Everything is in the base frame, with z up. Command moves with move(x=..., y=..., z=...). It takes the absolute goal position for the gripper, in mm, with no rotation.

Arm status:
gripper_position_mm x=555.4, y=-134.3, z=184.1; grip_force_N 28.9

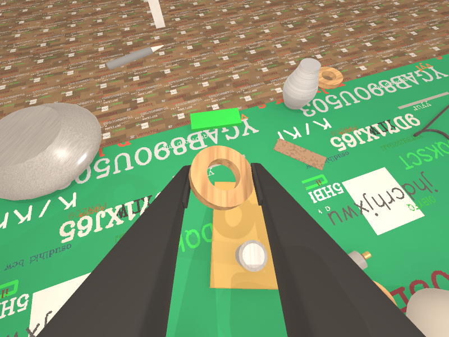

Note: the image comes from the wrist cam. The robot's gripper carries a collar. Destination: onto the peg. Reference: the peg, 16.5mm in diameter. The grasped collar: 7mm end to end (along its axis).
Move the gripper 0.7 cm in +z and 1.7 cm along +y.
move(x=555.4, y=-117.3, z=191.1)
